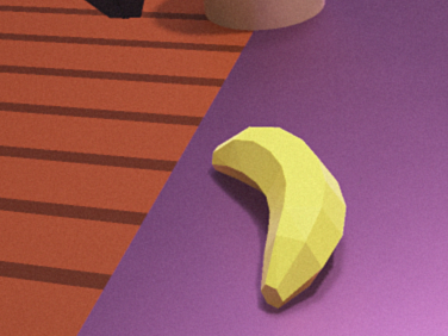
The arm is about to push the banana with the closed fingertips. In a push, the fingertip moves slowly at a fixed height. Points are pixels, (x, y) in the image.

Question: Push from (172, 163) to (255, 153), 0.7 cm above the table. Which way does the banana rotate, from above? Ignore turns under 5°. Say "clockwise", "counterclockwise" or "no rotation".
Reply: clockwise
